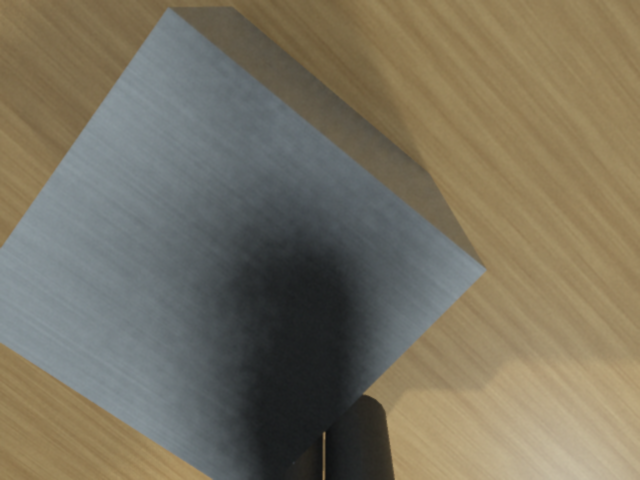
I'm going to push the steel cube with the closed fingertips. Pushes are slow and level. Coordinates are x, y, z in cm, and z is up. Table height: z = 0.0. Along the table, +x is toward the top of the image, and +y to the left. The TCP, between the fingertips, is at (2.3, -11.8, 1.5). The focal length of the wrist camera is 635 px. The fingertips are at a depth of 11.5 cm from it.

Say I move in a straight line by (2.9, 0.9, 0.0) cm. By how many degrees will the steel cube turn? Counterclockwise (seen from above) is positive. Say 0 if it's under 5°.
-15

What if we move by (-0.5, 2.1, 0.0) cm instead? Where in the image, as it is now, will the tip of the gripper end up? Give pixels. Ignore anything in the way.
(207, 464)

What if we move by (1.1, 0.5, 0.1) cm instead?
(298, 393)
